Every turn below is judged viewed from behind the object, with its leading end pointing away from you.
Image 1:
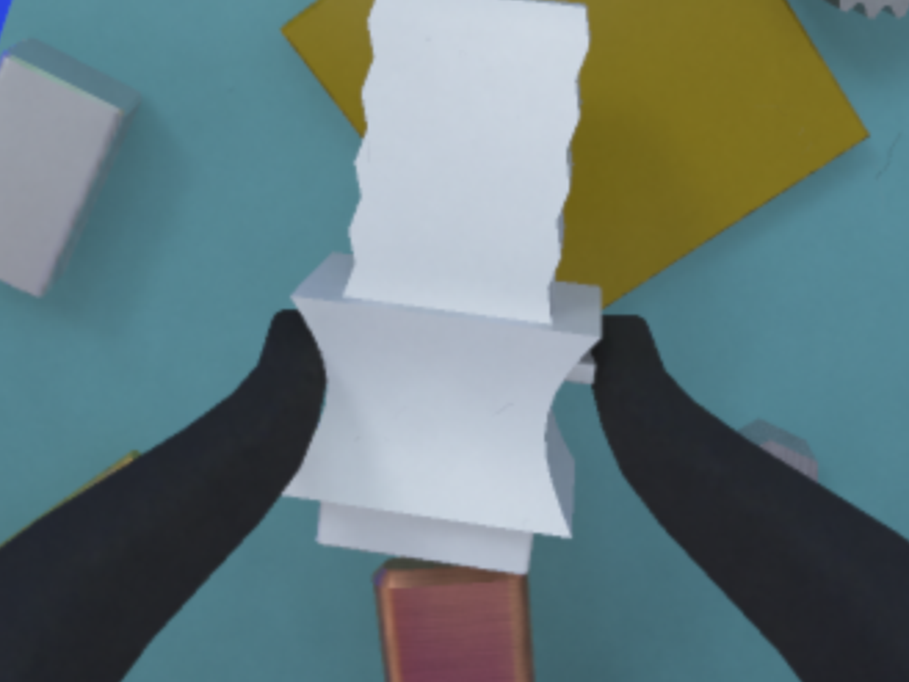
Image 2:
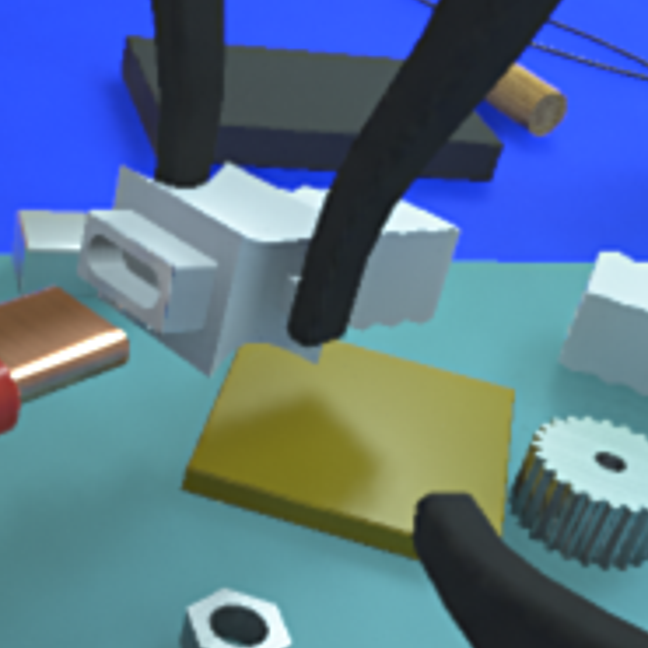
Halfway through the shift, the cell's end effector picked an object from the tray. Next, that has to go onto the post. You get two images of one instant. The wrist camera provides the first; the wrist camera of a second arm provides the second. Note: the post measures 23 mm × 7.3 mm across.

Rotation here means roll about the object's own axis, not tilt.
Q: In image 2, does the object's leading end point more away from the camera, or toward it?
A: Toward
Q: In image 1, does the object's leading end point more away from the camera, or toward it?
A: Away
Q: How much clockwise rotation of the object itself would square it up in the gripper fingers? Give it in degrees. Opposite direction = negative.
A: -6.5
